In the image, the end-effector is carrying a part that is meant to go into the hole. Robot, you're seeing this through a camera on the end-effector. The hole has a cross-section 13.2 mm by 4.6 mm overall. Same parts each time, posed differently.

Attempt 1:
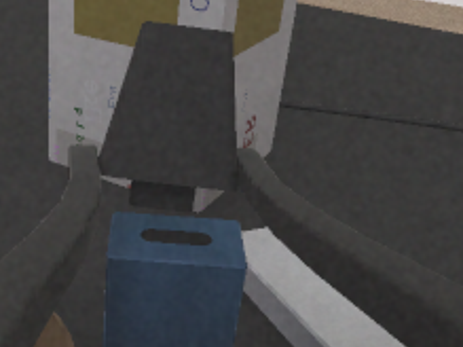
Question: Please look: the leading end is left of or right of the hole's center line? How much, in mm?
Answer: left, 3.3 mm
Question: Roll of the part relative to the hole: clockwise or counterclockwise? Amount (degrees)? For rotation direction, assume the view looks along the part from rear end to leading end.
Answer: counterclockwise, 7°
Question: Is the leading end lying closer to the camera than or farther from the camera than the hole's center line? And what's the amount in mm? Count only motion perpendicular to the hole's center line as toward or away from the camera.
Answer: closer, 1.6 mm
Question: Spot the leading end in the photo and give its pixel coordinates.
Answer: (160, 207)
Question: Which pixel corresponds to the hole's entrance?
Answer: (176, 237)
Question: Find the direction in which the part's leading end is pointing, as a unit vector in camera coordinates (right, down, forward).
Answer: [-0.12, 0.98, 0.18]

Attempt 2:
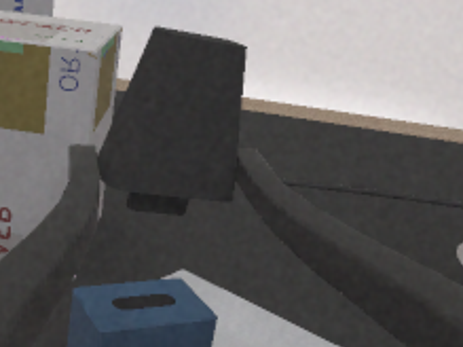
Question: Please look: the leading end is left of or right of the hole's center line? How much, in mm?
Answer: left, 0.3 mm
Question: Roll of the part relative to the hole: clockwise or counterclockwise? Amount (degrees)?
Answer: clockwise, 5°
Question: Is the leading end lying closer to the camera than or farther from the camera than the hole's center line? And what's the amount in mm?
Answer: closer, 1.7 mm
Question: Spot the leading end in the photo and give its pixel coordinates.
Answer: (155, 210)
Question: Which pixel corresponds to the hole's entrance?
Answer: (144, 301)
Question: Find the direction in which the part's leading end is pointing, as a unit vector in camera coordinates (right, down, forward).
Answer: [-0.20, 0.92, 0.34]

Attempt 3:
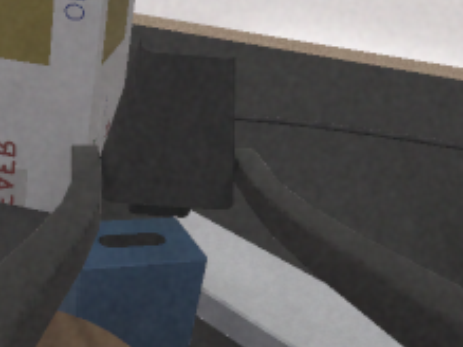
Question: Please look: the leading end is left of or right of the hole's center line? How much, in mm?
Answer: right, 3.9 mm
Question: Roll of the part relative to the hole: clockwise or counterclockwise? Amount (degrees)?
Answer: clockwise, 15°
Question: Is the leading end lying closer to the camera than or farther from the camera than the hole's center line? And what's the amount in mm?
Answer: farther, 1.1 mm
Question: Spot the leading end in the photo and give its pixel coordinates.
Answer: (158, 211)
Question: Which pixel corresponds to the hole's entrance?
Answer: (132, 240)
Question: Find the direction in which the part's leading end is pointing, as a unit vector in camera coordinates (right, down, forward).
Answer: [-0.09, 0.85, 0.52]

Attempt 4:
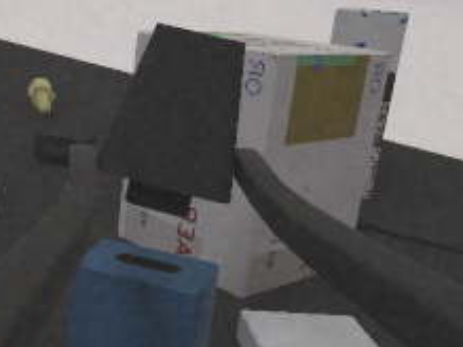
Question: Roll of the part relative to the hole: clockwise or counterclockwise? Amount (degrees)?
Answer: counterclockwise, 10°
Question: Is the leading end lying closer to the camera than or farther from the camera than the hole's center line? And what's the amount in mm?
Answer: closer, 4.4 mm
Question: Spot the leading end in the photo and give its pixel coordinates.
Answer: (155, 208)
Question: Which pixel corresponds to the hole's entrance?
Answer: (148, 263)
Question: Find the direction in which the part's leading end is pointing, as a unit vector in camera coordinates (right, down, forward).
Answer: [-0.22, 0.94, 0.25]

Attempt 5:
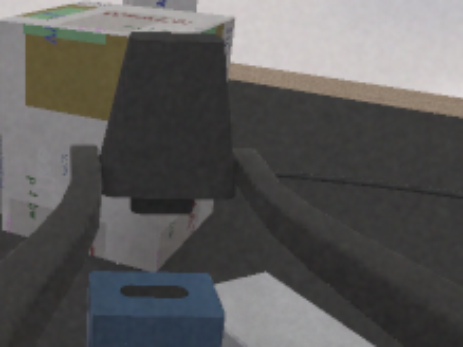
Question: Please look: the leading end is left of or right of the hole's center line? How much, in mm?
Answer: 0.0 mm
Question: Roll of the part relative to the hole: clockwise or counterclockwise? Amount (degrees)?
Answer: 0°
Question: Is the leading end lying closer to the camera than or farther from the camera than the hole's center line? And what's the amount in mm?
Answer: 0.0 mm
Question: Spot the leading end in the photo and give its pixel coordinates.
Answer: (161, 211)
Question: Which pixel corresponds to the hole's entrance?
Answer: (154, 291)
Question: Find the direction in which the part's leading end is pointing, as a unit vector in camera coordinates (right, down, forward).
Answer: [-0.03, 0.92, 0.40]

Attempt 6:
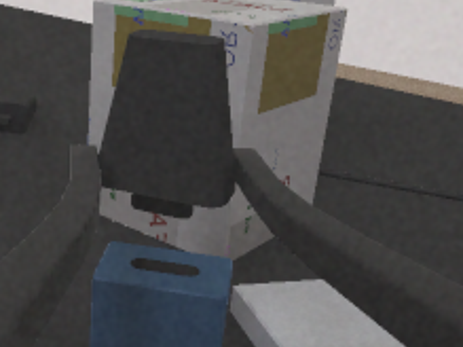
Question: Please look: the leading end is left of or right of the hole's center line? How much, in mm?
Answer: left, 1.6 mm
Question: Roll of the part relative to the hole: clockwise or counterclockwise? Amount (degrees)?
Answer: clockwise, 10°
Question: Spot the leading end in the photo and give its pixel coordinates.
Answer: (161, 211)
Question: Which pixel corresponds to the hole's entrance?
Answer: (164, 267)
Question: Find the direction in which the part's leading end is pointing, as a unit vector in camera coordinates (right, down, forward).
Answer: [-0.03, 0.92, 0.40]

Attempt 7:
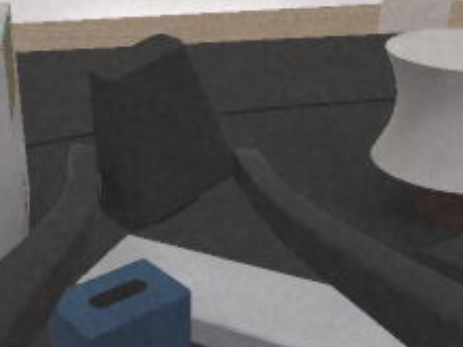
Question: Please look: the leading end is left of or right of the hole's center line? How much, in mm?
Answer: right, 10.7 mm
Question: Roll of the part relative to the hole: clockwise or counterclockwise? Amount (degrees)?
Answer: clockwise, 4°
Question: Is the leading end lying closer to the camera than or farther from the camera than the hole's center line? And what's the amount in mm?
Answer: farther, 1.6 mm
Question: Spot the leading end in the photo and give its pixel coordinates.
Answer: (173, 210)
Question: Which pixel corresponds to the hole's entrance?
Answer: (118, 293)
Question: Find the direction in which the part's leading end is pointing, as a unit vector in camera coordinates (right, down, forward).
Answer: [0.27, 0.79, 0.55]

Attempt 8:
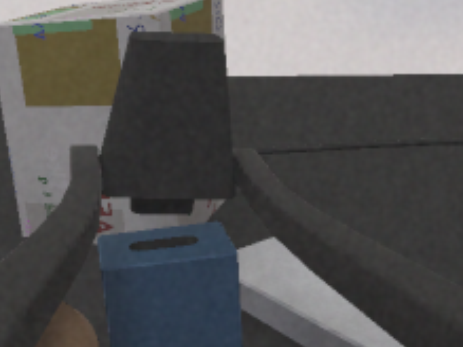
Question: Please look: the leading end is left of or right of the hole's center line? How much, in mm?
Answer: right, 0.1 mm
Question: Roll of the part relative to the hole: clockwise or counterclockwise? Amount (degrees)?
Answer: 0°
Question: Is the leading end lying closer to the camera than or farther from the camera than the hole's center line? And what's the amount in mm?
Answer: closer, 1.8 mm
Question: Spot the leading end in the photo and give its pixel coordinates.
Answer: (161, 211)
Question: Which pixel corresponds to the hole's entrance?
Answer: (163, 243)
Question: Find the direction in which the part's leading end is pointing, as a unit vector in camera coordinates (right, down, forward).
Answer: [-0.03, 0.92, 0.40]
